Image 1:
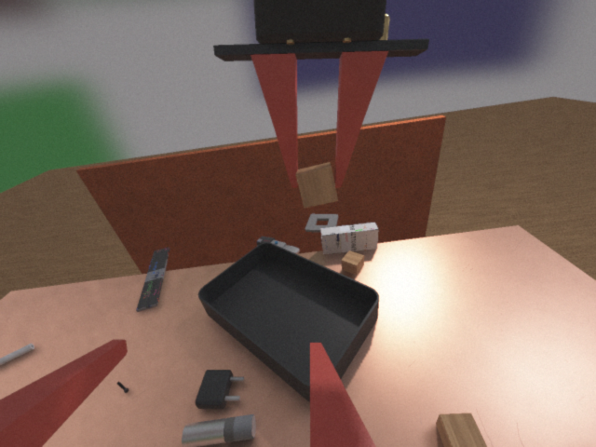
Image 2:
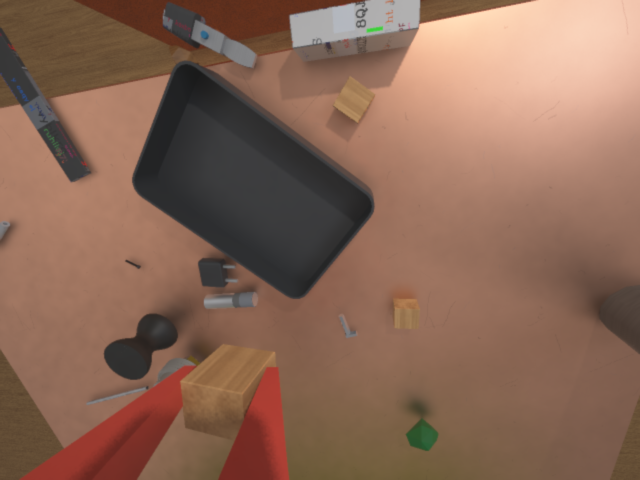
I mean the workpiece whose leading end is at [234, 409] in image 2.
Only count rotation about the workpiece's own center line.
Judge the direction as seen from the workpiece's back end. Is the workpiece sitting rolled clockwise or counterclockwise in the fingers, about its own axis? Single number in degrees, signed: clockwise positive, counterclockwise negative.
13
